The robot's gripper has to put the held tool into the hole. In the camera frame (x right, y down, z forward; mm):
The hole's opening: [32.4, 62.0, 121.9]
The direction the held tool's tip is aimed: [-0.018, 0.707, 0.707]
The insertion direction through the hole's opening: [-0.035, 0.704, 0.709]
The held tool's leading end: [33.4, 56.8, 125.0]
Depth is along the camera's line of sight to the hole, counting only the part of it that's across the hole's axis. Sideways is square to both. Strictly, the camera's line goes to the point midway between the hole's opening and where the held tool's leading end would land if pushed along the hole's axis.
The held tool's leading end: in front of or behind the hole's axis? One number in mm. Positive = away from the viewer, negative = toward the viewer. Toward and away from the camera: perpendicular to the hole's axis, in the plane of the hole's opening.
5.1
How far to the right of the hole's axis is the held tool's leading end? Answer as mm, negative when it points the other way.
-3.1
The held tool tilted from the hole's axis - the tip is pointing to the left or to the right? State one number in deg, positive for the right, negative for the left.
1
